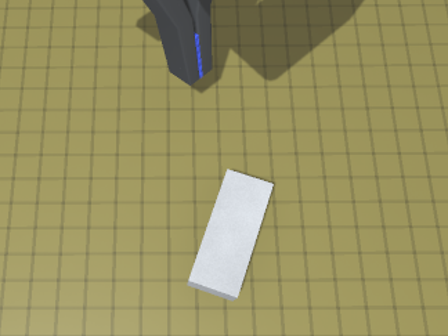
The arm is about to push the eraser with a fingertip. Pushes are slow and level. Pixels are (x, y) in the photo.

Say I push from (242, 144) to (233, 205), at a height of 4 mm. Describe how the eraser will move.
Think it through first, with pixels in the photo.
In the photo, it goes mostly down.
The center of mass is at (229, 234).
The push's line passes through the center of mass.
Pushing down, through the center of mass, slides it with almost no turn.
Answer: It slides along with almost no turn.
